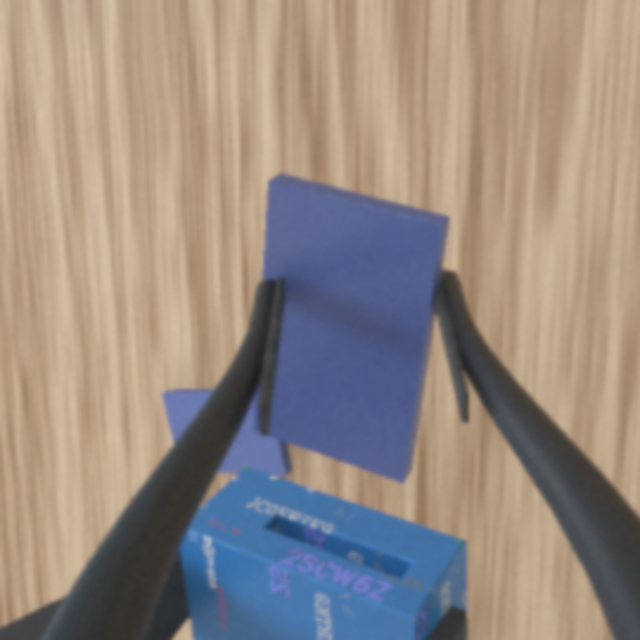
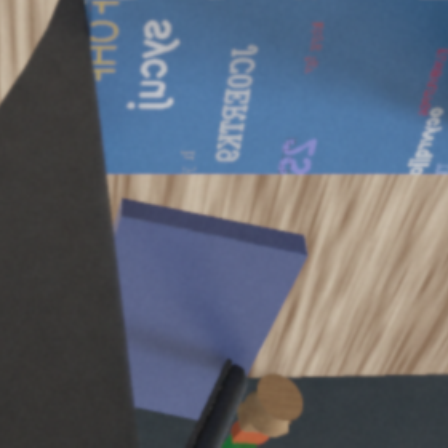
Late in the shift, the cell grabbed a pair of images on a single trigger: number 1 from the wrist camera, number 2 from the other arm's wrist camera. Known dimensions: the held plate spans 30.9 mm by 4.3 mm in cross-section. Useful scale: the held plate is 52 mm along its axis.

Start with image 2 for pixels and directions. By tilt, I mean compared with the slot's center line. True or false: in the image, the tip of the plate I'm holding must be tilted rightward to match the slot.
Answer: False
